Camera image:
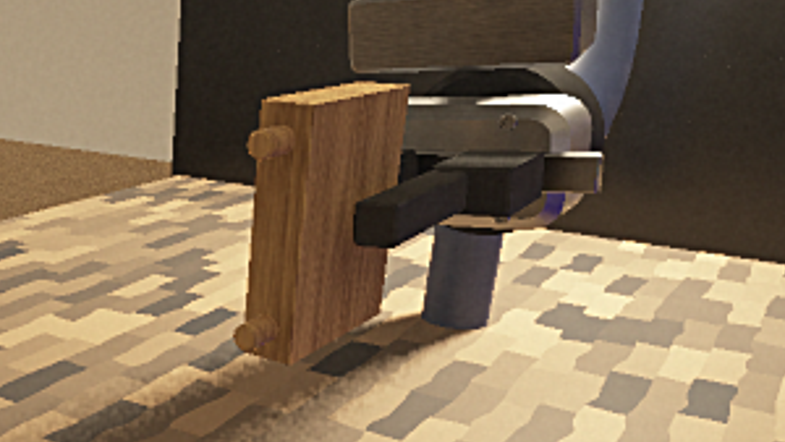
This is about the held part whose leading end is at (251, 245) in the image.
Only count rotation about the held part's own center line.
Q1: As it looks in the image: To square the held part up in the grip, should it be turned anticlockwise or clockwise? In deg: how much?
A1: 5° anticlockwise
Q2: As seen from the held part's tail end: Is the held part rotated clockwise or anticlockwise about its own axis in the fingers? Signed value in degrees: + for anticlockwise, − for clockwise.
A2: 5
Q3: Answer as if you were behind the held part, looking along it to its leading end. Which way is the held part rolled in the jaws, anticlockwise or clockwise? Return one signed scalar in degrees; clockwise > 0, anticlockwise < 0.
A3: -5
